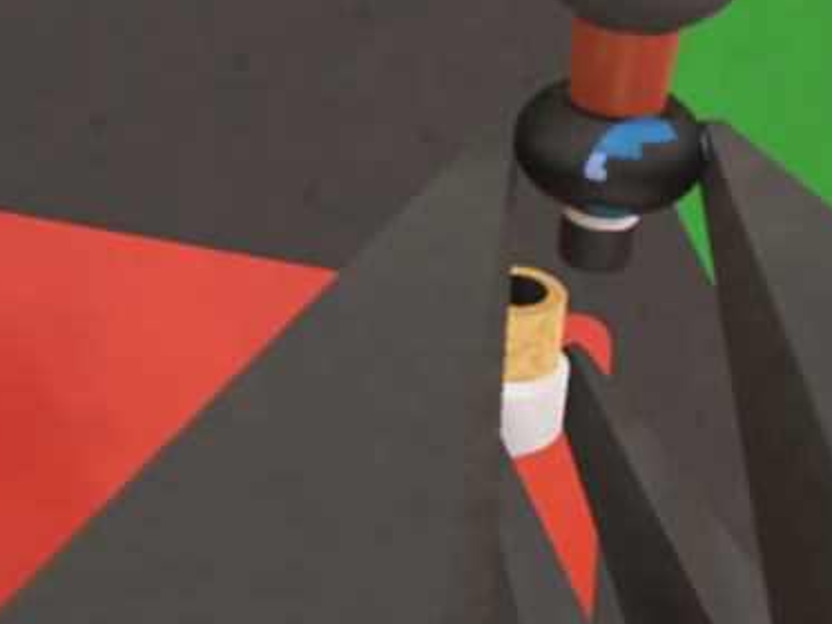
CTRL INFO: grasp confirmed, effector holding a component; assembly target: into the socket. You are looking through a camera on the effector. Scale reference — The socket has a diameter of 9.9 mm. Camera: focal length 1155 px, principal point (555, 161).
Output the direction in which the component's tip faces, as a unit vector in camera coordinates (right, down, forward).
[-0.12, 0.90, 0.42]
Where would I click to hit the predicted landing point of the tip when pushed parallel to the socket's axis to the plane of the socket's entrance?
(581, 349)
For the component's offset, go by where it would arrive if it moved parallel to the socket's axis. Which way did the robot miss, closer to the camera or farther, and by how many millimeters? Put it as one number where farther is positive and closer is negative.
-14 mm
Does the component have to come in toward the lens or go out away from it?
out
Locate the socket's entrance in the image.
(515, 289)
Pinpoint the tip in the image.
(593, 255)
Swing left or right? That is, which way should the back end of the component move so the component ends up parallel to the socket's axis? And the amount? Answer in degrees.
1° left
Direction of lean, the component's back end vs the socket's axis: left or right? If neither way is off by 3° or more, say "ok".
ok
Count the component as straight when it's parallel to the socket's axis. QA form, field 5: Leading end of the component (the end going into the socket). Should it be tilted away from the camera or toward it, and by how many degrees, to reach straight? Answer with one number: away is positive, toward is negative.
-2°
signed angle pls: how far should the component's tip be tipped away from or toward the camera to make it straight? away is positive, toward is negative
-2°
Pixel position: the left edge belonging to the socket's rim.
(481, 286)
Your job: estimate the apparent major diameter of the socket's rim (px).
67
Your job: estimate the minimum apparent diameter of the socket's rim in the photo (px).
33
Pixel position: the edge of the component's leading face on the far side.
(593, 239)
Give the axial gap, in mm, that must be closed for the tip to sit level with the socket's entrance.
14 mm
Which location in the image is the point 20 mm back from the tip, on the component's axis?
(614, 115)
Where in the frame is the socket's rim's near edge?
(512, 306)
